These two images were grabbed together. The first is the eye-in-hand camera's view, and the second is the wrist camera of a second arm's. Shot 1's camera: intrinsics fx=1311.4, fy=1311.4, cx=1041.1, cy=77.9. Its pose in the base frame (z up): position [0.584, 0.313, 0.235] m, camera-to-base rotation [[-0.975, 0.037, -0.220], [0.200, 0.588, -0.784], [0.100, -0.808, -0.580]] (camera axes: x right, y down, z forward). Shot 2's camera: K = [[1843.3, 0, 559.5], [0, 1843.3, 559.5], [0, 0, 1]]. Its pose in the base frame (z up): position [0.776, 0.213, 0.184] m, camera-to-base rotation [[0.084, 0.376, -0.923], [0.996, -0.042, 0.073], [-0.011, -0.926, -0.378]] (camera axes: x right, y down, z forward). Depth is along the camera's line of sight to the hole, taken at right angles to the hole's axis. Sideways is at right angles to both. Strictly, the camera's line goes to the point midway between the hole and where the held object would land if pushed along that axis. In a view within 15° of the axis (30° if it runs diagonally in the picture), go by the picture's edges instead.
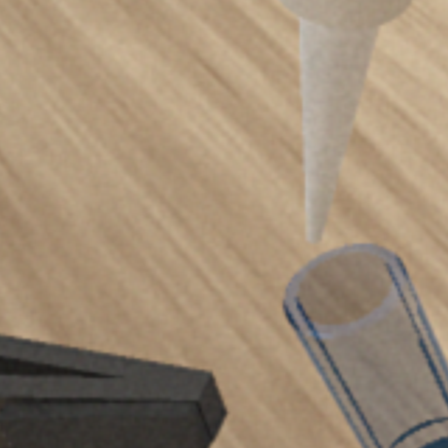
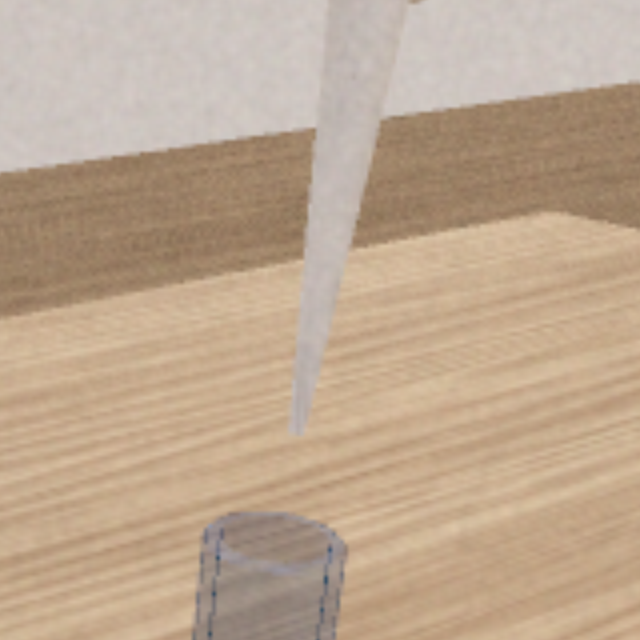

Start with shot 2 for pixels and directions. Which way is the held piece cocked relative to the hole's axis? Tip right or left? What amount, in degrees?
Left, 3°
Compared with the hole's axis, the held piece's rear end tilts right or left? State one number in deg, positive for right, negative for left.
3
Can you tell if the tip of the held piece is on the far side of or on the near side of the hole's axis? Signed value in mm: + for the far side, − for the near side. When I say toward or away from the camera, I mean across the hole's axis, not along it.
-0.1
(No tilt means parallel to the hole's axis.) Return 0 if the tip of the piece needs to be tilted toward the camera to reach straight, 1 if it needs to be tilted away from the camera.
1
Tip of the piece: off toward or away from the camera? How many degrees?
Toward, 20°
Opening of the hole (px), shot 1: [344, 287]
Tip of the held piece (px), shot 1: [314, 238]
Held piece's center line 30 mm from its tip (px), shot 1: [337, 46]
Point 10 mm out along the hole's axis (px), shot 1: [316, 231]
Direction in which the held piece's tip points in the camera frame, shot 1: [-0.42, 0.64, 0.64]
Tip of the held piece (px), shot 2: [296, 434]
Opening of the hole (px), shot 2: [275, 538]
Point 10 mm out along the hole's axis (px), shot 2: [288, 430]
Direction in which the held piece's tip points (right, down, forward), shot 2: [-0.17, 0.98, 0.07]
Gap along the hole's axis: 9.8 mm
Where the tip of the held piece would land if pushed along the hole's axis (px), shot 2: [283, 540]
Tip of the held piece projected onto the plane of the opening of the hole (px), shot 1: [342, 292]
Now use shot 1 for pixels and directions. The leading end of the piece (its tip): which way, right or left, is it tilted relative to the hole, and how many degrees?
Left, 16°
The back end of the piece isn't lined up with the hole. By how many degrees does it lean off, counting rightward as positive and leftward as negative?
+16°
